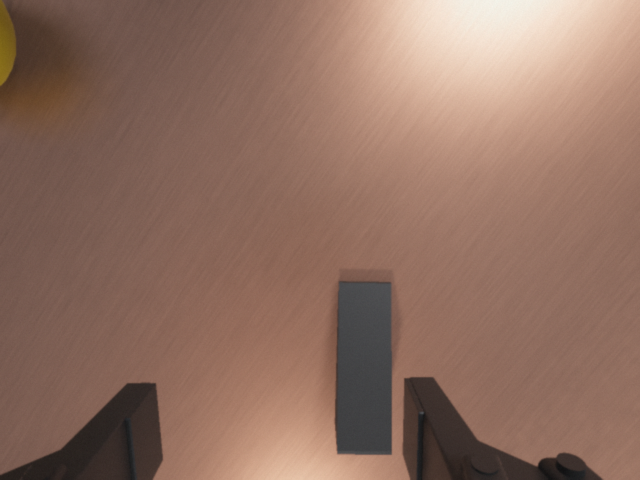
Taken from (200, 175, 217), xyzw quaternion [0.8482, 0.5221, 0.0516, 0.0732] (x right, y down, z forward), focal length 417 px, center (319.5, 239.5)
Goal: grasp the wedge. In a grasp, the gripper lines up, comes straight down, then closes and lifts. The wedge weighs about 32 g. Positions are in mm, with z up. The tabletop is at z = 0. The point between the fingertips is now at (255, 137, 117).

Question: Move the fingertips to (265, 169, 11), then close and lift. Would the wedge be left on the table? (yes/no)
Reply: yes

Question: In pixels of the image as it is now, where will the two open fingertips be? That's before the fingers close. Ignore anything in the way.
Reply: (300, 287) and (425, 284)

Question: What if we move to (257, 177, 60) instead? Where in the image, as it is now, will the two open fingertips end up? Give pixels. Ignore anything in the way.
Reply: (303, 295) and (466, 292)

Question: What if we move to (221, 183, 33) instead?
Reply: (279, 200) and (425, 198)
